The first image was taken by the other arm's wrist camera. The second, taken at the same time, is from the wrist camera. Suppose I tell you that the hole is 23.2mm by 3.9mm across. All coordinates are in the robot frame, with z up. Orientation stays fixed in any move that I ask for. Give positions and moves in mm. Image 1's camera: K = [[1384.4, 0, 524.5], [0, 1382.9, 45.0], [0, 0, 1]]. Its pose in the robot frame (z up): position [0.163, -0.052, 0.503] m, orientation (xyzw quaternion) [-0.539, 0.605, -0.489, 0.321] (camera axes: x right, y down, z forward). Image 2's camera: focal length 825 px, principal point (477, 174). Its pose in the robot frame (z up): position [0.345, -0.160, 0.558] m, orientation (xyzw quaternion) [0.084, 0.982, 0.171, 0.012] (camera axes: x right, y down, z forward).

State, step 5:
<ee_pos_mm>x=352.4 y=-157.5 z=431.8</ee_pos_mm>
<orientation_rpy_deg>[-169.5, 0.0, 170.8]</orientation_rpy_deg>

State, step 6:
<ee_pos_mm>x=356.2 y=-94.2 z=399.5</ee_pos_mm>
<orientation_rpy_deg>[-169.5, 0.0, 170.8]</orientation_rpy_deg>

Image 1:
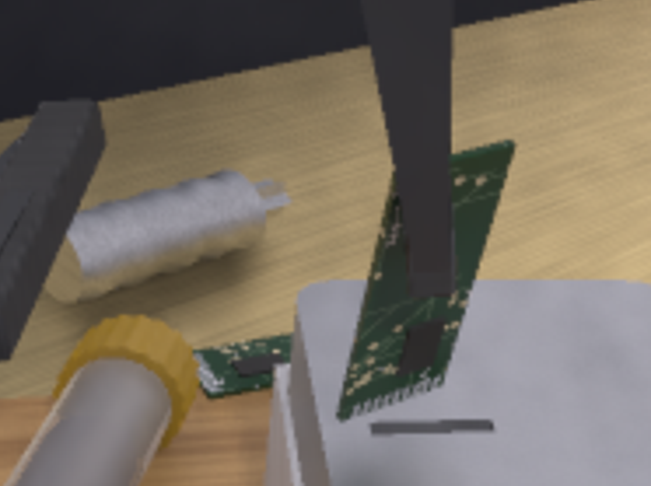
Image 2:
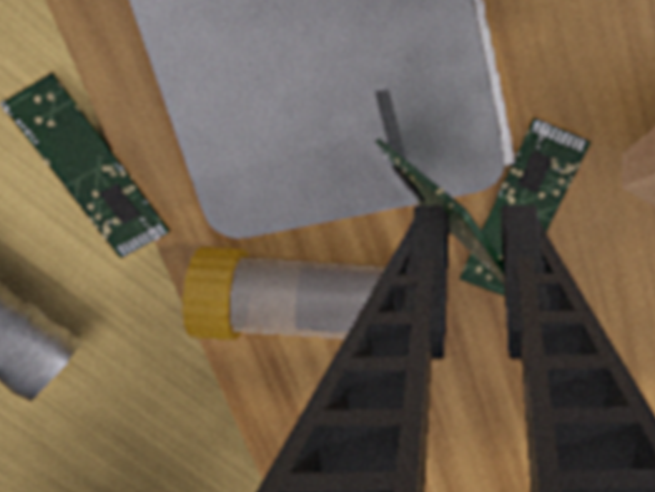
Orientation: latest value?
[-169.5, 0.0, 170.8]
